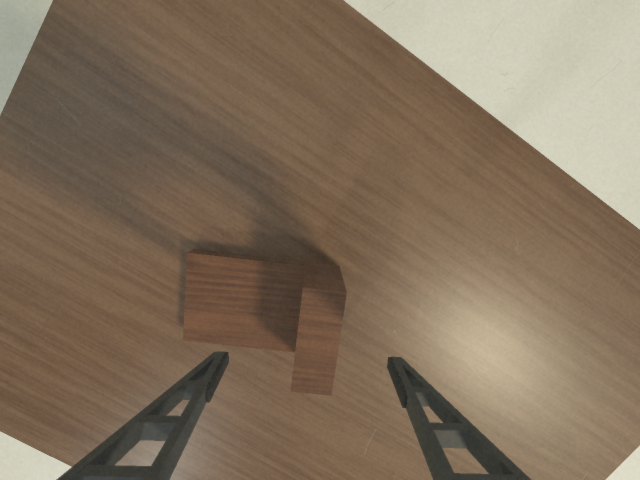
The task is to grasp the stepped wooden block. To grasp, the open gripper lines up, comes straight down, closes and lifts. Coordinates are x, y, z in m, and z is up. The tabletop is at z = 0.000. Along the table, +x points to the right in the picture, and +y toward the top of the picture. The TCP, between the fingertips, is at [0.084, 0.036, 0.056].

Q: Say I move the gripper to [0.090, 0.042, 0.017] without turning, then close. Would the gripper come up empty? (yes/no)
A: no
